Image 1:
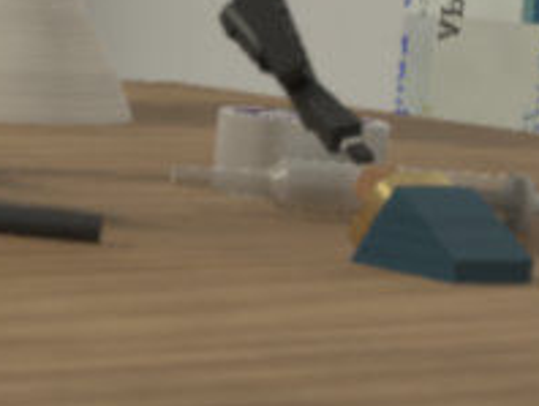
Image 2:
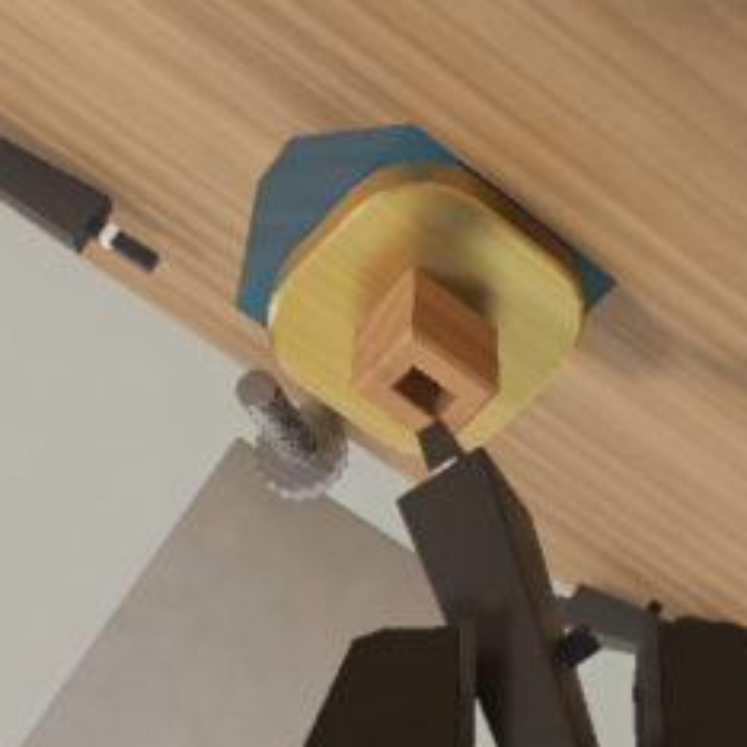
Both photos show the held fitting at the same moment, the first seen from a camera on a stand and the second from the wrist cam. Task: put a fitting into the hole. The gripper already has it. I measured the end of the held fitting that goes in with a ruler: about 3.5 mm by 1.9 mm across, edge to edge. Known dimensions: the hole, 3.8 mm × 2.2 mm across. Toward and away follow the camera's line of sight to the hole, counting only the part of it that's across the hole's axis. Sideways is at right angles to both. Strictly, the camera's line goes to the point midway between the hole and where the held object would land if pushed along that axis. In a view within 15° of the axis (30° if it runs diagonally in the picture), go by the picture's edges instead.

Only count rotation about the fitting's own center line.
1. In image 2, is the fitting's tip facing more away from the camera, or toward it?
away

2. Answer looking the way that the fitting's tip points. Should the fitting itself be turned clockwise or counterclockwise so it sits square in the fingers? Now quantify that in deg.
clockwise, 32°

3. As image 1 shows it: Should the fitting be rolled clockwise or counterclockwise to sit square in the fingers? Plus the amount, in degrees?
counterclockwise, 32°
